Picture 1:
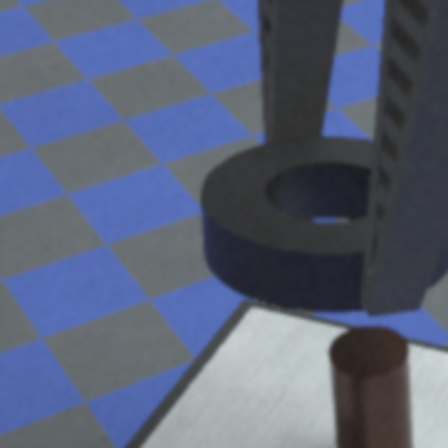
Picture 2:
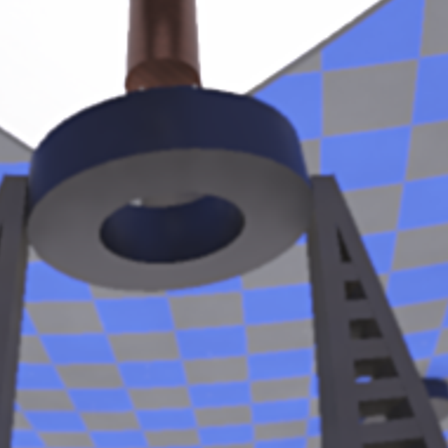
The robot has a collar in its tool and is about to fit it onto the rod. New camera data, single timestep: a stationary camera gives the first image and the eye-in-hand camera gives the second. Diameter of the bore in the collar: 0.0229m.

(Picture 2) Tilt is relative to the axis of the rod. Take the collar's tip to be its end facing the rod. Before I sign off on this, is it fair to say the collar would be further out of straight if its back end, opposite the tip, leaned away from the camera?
Yes
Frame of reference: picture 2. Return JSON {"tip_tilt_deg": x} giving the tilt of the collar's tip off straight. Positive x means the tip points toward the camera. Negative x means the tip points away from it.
{"tip_tilt_deg": 6}
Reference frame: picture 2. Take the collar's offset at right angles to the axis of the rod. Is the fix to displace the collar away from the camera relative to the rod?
Yes
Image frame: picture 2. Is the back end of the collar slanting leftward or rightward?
It slants rightward.
